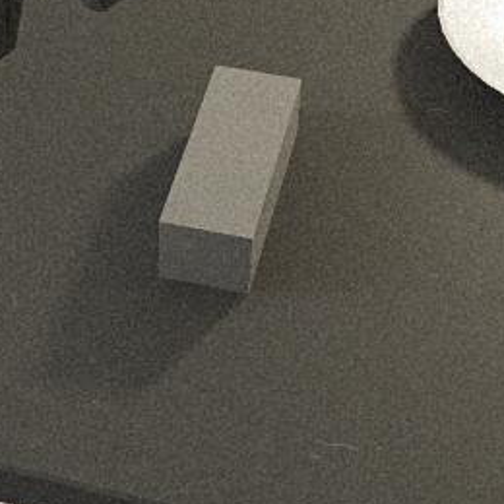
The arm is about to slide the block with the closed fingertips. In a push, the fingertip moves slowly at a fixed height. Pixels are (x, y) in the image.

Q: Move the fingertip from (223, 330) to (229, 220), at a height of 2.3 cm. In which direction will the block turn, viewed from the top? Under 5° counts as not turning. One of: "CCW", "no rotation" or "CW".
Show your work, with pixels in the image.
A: In the image, it goes mostly up.
The center of mass is at (231, 175). Projected to the push's height, it's at (232, 169).
The push's line passes through the center of mass.
Pushing up, through the center of mass, slides it with almost no turn.
Answer: no rotation
